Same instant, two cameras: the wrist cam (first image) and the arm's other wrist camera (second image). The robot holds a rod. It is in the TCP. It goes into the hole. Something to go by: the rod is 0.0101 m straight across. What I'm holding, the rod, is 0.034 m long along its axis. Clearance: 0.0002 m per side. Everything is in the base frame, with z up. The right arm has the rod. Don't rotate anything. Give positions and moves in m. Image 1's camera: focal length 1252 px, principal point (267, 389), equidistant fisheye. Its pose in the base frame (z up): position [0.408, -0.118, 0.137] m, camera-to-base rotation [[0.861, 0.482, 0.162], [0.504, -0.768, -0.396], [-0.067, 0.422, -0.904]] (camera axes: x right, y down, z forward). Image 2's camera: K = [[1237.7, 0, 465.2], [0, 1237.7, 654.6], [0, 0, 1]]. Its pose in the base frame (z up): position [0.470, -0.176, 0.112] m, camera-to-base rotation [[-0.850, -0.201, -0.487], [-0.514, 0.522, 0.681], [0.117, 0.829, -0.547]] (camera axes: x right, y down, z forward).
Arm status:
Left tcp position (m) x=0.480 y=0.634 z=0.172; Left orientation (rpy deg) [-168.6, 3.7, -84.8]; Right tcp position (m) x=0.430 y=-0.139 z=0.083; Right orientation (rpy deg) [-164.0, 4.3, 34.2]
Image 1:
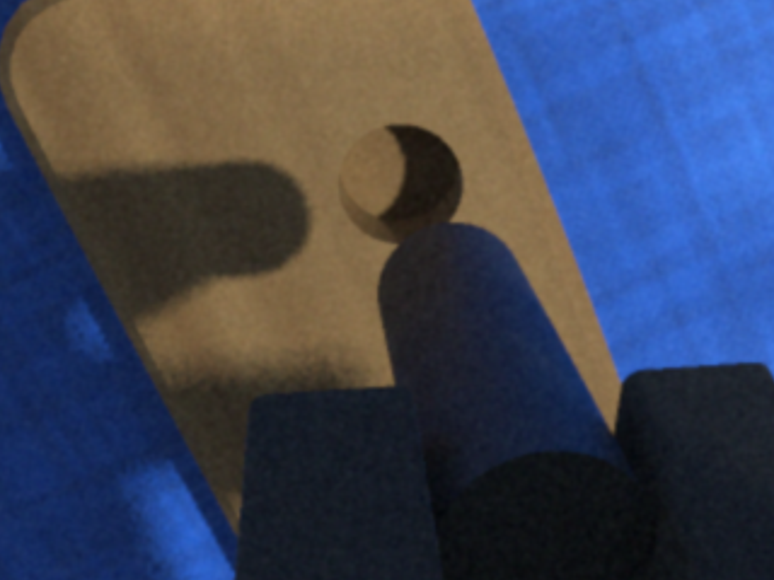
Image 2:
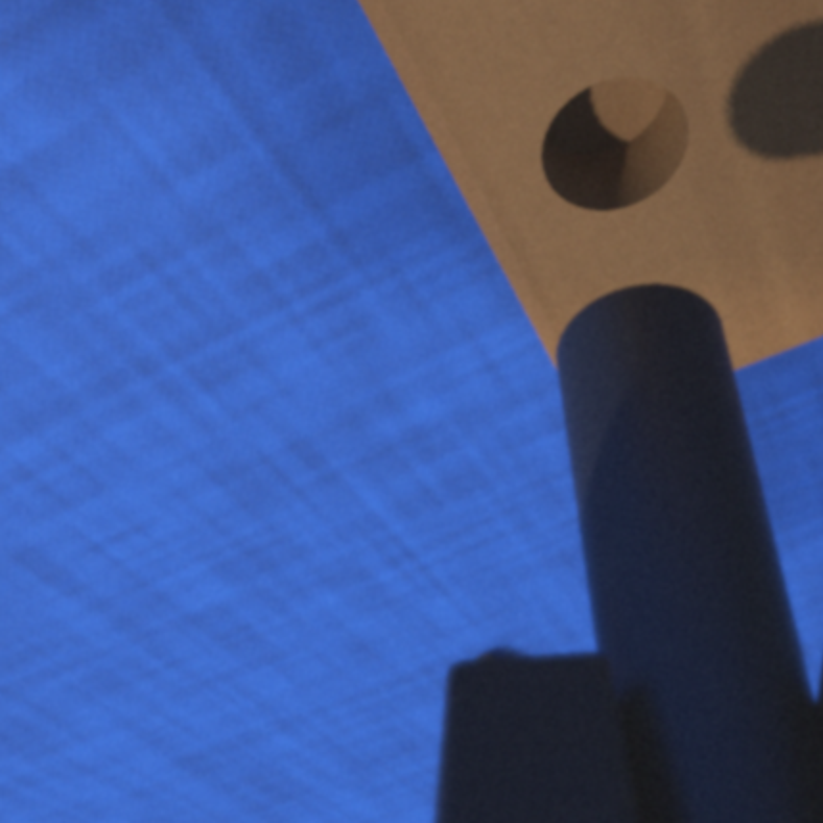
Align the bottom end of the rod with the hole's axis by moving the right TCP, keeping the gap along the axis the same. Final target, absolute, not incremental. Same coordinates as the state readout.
x=0.427 y=-0.139 z=0.083

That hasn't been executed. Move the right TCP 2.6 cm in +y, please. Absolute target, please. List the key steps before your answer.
Now at x=0.430 y=-0.139 z=0.083
Move by x=0.000 y=0.026 z=0.000
x: 0.430 + 0.000 = 0.430
y: -0.139 + 0.026 = -0.113
z: 0.083 + 0.000 = 0.083
Final answer: x=0.430 y=-0.113 z=0.083
